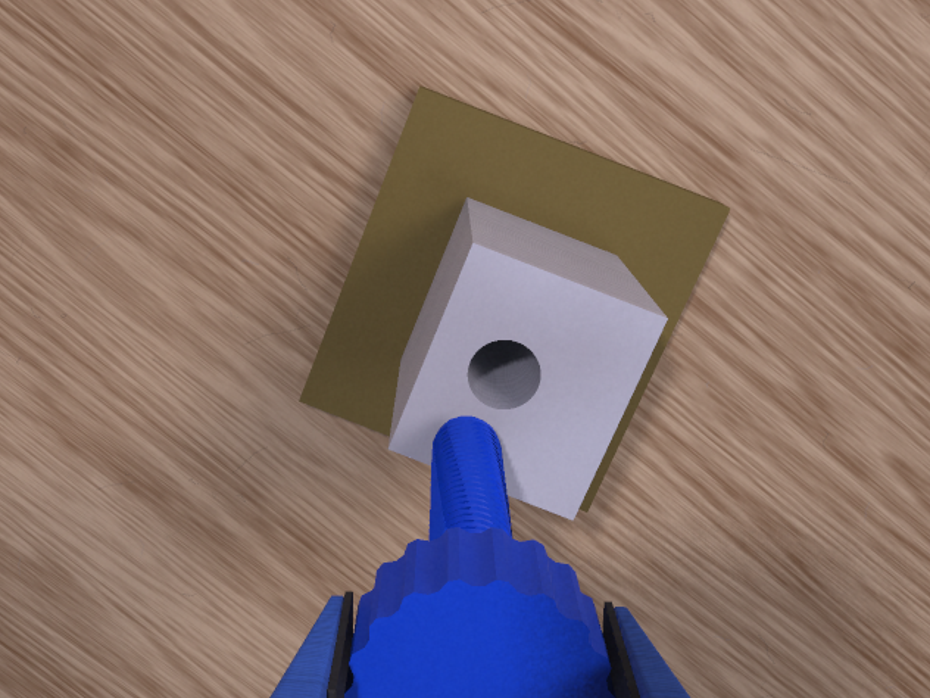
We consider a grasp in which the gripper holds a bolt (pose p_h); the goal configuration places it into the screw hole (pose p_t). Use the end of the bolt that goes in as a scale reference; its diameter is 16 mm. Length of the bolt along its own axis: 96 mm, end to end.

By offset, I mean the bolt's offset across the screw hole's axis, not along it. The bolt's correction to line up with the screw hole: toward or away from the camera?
Toward

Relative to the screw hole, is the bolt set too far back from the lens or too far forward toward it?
Too far back from the lens, 15 mm.

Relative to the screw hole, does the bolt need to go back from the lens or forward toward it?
Forward toward the lens, 15 mm.

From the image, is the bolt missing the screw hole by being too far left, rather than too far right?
Yes

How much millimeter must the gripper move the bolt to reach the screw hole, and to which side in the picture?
10 mm to the right
